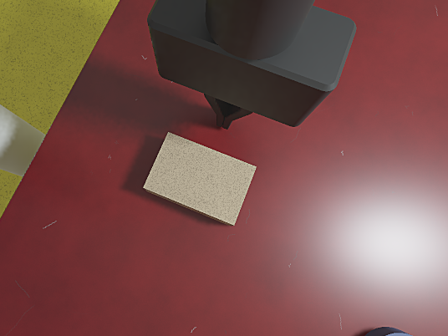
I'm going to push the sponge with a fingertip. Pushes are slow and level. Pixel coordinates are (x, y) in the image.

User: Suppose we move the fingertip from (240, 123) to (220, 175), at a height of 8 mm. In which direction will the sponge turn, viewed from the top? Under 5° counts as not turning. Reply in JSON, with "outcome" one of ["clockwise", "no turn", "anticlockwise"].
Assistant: {"outcome": "clockwise"}
